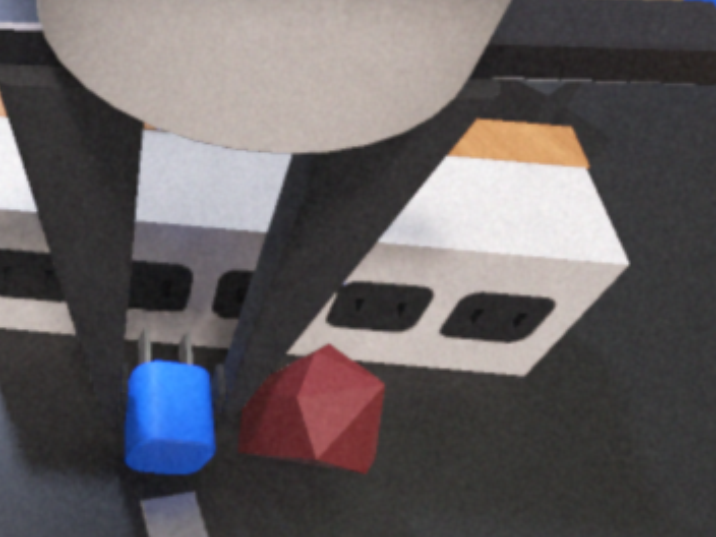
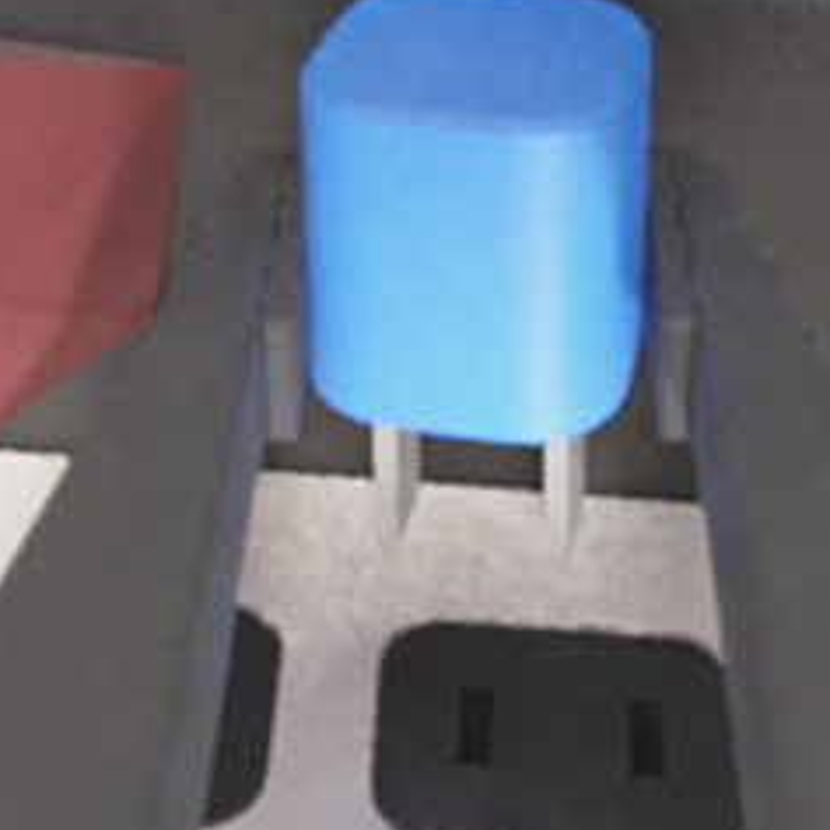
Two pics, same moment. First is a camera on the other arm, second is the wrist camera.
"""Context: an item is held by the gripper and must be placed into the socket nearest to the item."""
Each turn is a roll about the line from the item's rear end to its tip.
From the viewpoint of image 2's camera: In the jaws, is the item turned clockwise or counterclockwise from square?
clockwise
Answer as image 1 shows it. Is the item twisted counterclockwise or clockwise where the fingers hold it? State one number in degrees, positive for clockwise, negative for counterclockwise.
12.6
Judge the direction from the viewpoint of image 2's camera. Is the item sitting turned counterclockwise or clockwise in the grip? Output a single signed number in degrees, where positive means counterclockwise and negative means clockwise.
-12.6
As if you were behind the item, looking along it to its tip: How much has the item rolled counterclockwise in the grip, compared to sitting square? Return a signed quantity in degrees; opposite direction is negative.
-12.6
